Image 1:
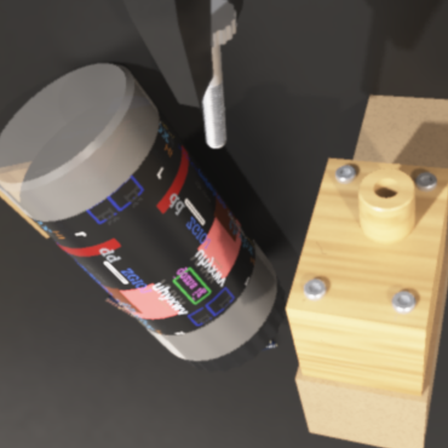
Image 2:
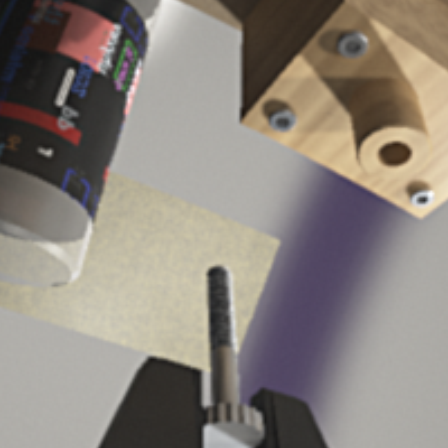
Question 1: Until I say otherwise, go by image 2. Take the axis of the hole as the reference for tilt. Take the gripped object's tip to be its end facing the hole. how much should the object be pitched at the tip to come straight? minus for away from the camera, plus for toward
+7°
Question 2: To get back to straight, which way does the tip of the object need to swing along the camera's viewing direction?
Toward the camera
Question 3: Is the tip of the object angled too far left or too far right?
Too far left
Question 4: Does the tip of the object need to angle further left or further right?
Further right
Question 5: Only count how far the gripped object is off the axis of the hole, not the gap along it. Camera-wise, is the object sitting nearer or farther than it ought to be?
farther
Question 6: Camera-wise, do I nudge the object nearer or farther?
nearer
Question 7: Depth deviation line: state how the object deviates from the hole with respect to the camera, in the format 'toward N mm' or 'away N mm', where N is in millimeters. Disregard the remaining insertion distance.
away 29 mm
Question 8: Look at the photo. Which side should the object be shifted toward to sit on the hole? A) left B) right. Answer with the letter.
B
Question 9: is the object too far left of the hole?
yes
